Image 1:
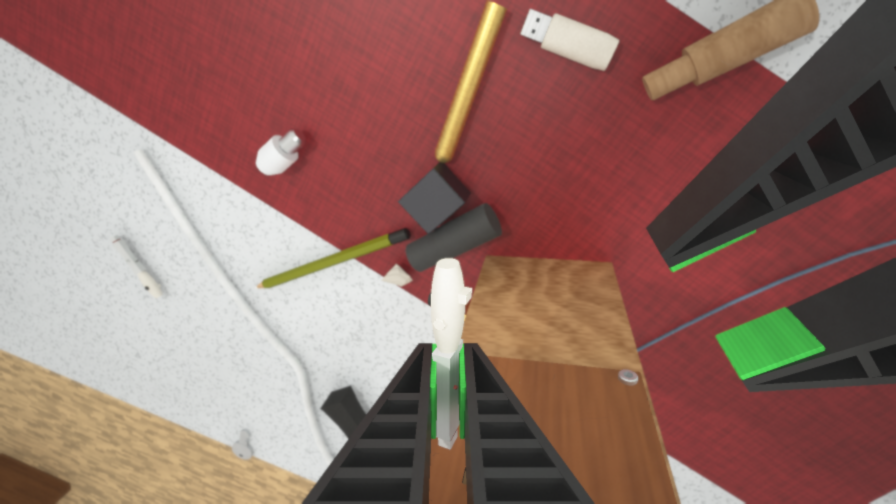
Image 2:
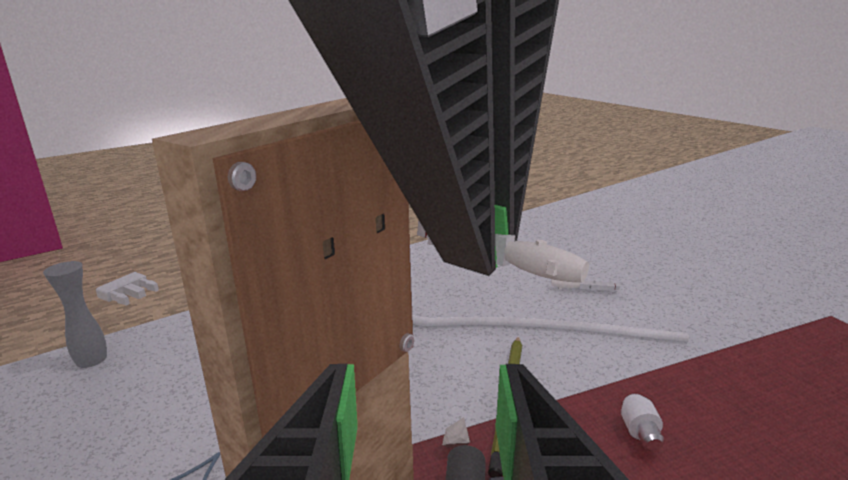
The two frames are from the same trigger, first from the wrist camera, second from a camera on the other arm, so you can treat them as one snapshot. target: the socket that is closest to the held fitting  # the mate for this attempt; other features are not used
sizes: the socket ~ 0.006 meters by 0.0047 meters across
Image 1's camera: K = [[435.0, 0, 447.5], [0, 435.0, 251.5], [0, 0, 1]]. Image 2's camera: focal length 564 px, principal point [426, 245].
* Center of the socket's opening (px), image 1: [471, 476]
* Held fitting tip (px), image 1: [447, 440]
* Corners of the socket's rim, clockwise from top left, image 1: [465, 466], [480, 468], [477, 486], [461, 483]
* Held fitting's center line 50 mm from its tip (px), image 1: [447, 287]
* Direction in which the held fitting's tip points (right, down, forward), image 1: [0.00, 0.91, 0.41]
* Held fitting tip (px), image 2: [421, 226]
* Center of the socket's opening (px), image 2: [380, 223]
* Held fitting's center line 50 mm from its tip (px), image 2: [563, 266]
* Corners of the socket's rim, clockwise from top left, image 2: [375, 217], [384, 212], [385, 229], [376, 234]
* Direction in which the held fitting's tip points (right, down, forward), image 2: [-0.79, -0.23, 0.57]
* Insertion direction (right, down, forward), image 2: [-0.81, -0.22, 0.54]
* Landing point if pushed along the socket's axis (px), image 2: [393, 220]
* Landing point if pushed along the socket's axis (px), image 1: [449, 469]
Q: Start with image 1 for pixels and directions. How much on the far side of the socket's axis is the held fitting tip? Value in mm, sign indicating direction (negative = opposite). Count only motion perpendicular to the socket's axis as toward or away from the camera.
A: 2.5
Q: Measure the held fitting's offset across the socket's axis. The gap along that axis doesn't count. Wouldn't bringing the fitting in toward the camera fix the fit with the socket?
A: Yes
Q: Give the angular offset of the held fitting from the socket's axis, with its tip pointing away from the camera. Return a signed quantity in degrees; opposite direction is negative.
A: 0
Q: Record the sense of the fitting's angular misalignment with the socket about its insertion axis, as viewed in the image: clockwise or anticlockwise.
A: clockwise
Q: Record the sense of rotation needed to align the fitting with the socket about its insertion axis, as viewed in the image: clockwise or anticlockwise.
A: anticlockwise
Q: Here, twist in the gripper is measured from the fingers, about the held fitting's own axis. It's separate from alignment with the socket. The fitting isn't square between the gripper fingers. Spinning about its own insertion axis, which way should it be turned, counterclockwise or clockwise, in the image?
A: counterclockwise
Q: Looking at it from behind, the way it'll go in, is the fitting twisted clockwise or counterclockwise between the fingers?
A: clockwise
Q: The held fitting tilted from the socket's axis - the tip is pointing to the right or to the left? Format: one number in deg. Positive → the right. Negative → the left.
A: -2
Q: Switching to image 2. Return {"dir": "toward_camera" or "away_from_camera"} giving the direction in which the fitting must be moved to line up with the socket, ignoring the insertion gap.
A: {"dir": "toward_camera"}
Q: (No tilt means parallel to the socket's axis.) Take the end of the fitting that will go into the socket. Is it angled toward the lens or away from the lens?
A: Away from the lens
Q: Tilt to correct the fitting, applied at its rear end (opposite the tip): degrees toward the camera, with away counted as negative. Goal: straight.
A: -2°
